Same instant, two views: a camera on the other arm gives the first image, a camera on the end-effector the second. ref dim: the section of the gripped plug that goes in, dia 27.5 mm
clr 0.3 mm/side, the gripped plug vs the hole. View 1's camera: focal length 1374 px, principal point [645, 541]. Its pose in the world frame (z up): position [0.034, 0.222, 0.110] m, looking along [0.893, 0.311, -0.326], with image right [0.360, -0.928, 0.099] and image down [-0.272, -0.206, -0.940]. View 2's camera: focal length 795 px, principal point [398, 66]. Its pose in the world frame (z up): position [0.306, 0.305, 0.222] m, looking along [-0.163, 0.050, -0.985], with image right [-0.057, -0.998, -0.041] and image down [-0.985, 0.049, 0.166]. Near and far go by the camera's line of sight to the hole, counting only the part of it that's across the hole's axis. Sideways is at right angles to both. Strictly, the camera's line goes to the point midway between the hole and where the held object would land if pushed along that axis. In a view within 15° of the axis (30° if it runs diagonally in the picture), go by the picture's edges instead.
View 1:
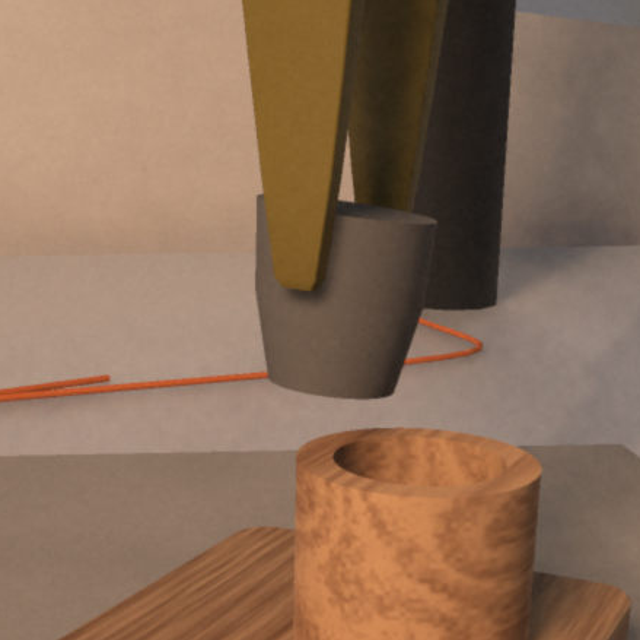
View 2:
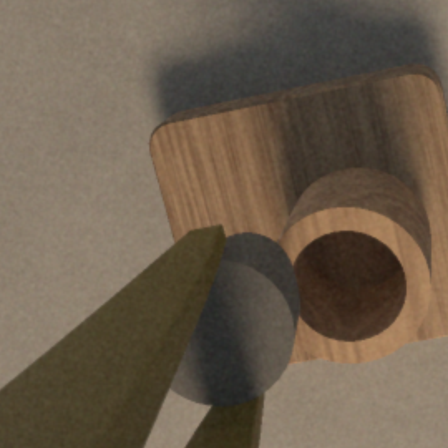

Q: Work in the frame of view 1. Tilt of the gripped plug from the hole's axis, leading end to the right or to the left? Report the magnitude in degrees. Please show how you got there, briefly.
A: Leading end at [331, 384]
20 mm back along its center line: [343, 266]
If it were straight, that would be at [334, 266]
The difference has a component of 8.1 px to the right
At about 6.17 px/mm, that's 8.1 / 6.17 = 1.3 mm
Its tail end leans asin(1.3 / 20) = 4° that way, so its leading end points to the left
So: Left, 4°
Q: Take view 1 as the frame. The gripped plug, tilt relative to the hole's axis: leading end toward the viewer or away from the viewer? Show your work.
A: If it were straight, the gripped plug would be seen about 76° from end-on
It's seen about 78° from end-on
Its tail end leans 78 - 76 = 2° away from the viewer, so its leading end points toward the viewer
So: Toward
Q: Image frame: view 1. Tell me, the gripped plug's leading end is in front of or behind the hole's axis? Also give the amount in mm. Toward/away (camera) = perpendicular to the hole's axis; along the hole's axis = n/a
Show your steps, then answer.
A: View 1: leading end at [331, 384], hole at [420, 460]
View 2: leading end at [248, 277], hole at [347, 286]
Let g be the gap along the axis, d the offset away from view 1's camera, and s the offset to the right in view 1
s ≈ -15.0 mm
In view 1 it looks 12.0 mm out along the axis: 0.96 g + 0.28 d + 0.01 s = 12.0
In view 2 it looks 3.0 mm out along the axis: 0.43 g - 0.61 d - 0.66 s = 3.0
Solving: g = 7.8 mm, d = 16.8 mm
So: Behind, 16.8 mm
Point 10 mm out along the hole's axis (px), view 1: [423, 400]
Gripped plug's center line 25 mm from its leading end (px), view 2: [223, 323]
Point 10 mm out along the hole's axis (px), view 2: [343, 306]
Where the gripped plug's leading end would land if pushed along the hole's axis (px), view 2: [255, 263]
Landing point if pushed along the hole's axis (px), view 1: [330, 428]
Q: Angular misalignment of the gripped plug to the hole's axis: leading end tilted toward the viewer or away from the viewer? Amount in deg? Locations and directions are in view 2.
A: Away, 4°
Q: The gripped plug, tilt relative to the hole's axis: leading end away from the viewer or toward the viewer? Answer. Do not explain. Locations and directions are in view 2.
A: Away
